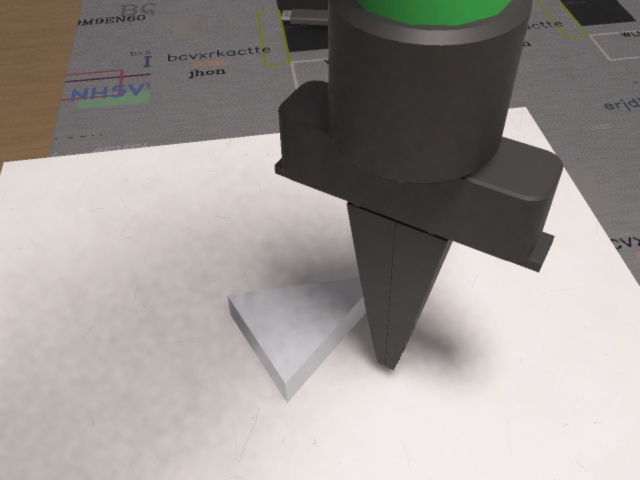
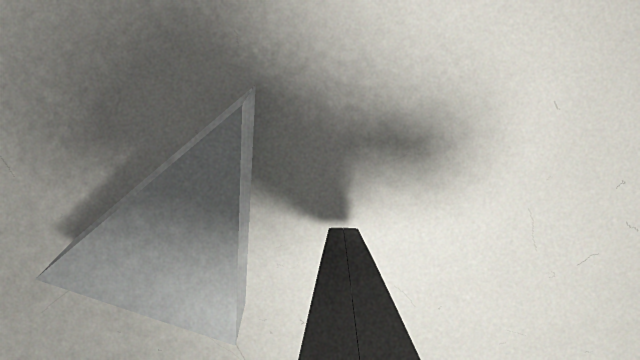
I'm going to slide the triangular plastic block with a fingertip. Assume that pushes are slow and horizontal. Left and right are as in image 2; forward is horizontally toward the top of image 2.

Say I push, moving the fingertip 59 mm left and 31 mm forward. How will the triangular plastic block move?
It slides, and turns counterclockwise by about 40° (seen from above).

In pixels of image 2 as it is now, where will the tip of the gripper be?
[152, 153]

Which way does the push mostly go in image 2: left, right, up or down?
left

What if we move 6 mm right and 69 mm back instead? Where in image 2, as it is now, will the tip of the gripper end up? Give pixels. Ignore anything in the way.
[350, 354]

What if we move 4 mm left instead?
[332, 234]

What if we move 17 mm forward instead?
[344, 192]
